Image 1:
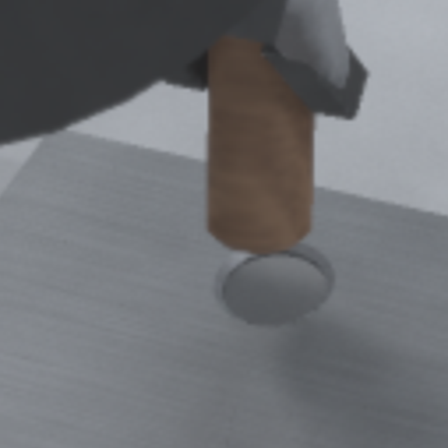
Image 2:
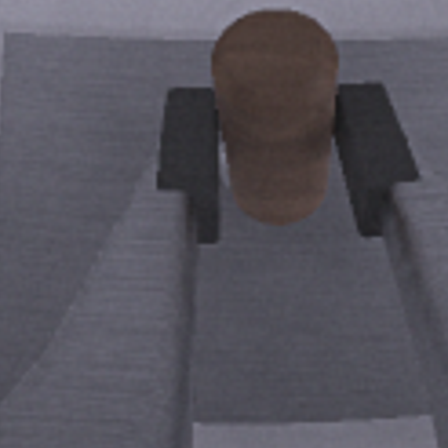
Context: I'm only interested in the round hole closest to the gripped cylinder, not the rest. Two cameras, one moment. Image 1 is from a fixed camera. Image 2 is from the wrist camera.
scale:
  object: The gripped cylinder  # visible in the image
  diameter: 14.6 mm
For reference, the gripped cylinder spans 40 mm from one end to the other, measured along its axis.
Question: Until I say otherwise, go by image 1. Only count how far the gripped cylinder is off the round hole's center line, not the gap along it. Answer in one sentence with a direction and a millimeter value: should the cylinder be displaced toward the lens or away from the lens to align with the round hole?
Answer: It should be displaced 4 mm away from the lens.
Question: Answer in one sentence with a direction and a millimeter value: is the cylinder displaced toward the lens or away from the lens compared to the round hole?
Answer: It is displaced 4 mm toward the lens.
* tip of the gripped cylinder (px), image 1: [259, 239]
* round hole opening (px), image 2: [270, 159]
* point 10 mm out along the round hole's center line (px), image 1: [268, 231]
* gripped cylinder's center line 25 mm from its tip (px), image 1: [262, 65]
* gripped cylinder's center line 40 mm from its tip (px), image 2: [274, 54]
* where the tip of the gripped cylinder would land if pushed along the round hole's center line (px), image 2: [274, 183]
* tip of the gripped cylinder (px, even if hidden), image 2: [279, 185]
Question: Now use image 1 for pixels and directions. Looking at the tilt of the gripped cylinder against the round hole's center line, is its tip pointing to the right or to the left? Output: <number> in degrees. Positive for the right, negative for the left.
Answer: -7
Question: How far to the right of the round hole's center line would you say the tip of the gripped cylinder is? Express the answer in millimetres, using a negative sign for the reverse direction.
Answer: -1
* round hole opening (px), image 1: [274, 282]
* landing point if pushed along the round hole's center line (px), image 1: [266, 303]
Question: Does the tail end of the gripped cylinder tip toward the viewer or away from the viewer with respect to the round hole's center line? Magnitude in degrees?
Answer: away, 23°
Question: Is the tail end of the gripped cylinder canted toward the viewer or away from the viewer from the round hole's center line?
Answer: away
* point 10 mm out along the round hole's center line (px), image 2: [273, 158]
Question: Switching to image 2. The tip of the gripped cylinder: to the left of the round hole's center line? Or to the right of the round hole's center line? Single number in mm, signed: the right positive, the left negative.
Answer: 1
